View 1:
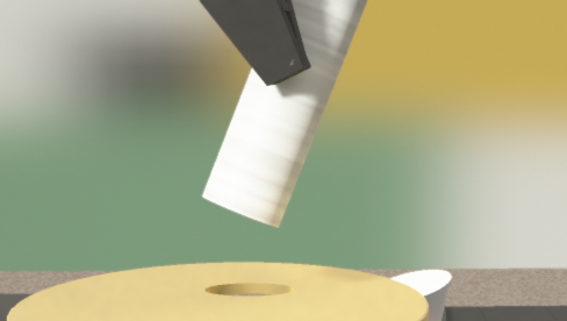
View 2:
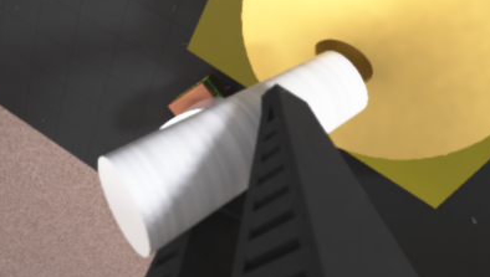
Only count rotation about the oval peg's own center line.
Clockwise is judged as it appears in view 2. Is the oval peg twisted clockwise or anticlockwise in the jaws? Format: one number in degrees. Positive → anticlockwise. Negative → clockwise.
-2
